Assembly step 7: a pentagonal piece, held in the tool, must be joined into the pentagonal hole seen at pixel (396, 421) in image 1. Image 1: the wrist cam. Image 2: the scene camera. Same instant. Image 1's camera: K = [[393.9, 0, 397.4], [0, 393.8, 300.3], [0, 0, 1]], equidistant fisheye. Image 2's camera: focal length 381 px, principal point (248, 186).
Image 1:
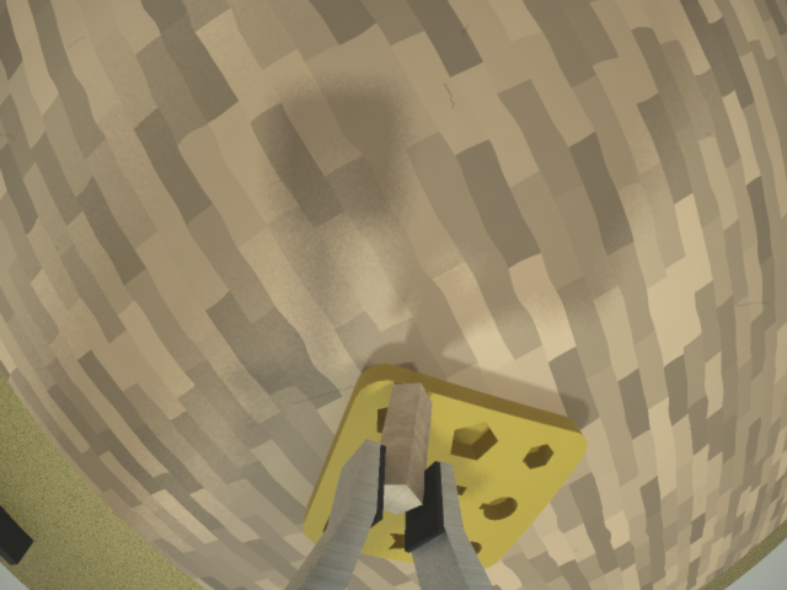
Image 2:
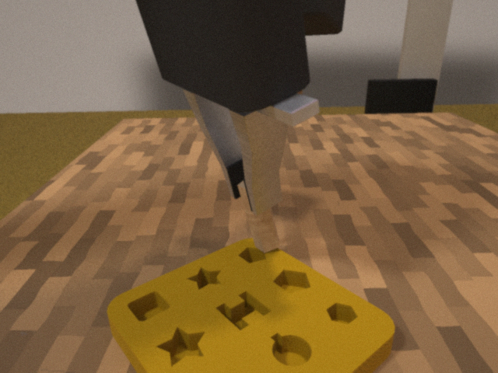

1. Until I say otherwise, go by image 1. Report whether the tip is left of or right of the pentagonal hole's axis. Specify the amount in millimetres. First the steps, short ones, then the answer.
Tip at (409, 398), pentagonal hole at (396, 421)
Gap along the axis ≈ 1.9 mm
Pushed straight in, it lands at (409, 395)
Its miss has a component of 15.5 px right
Scale that way ≈ 2.8 px/mm
Offset = 15.5 / 2.8 = 5.5 mm
Final answer: Right, 5.5 mm

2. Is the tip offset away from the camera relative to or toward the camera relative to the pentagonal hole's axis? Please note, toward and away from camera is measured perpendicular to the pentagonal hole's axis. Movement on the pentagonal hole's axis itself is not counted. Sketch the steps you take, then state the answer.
Image 1: tip at (409, 398), pentagonal hole at (396, 421)
Image 2: tip at (268, 244), pentagonal hole at (253, 254)
Let g be the gap along the axis, d the offset away from image 1's camera, and s the offset to the right in image 1
s ≈ 5.5 mm
In image 1 it looks -7.7 mm out along the axis: 0.58 g + 0.81 d - 0.03 s = -7.7
In image 2 it looks 5.9 mm out along the axis: 0.83 g - 0.51 d - 0.22 s = 5.9
Solving: g = 2.0 mm, d = -10.7 mm
Final answer: Toward

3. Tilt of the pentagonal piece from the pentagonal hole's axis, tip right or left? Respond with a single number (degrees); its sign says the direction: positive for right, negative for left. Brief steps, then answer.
Tip at (409, 398)
30 mm back along its center line: (398, 463)
If it were straight, that would be at (417, 453)
The difference has a component of 19.9 px left
At about 3.51 px/mm, that's 19.9 / 3.51 = 5.7 mm
Its back end leans asin(5.7 / 30) = 11° that way, so its tip points right
Final answer: 11

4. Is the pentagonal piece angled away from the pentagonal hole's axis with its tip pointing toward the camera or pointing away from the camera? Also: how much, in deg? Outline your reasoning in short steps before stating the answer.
Tip at (409, 398)
30 mm back along its center line: (398, 463)
If it were straight, that would be at (417, 453)
The difference has a component of 9.8 px away from the camera
At about 2.56 px/mm, that's 9.8 / 2.56 = 3.8 mm
Its back end leans asin(3.8 / 30) = 7° that way, so its tip points toward the camera
Final answer: Toward, 7°

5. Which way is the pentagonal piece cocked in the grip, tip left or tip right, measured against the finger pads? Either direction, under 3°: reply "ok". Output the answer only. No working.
Right
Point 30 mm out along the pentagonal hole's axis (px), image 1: (401, 477)
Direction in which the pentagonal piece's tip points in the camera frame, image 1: [0.13, -0.44, 0.89]
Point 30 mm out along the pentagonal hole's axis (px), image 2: (252, 208)
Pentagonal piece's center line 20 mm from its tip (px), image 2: (260, 216)
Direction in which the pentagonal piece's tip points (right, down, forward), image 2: [0.24, 0.87, 0.43]
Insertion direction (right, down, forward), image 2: [0.02, 0.91, 0.40]
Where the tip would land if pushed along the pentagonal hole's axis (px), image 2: (268, 247)

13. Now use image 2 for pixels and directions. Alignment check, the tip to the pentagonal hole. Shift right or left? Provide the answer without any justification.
Left

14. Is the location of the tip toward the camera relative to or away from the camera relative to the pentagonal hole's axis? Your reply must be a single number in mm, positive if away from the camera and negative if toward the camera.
7.9

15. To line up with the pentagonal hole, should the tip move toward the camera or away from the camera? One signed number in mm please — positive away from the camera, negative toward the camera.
-7.9
